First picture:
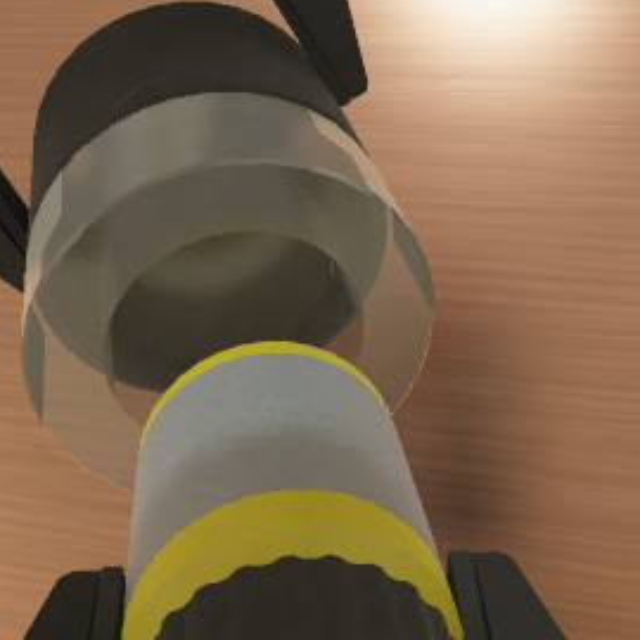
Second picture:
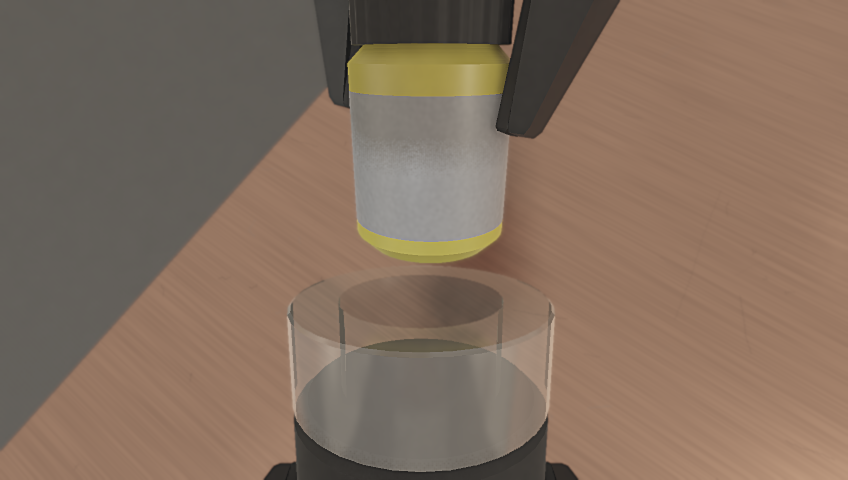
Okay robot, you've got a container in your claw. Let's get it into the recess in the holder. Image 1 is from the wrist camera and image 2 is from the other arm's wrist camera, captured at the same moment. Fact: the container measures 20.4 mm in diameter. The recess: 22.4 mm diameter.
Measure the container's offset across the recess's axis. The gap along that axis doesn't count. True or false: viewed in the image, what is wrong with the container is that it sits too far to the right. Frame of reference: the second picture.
True

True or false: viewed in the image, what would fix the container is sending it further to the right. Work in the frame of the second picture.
False

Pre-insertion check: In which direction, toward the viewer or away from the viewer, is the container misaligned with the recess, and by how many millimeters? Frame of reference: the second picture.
Away from the viewer, 5 mm

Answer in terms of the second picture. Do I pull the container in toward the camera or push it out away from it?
Pull it in toward the camera, 5 mm.

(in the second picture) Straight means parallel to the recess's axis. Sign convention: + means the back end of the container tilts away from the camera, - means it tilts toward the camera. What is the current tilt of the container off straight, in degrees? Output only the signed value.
-12
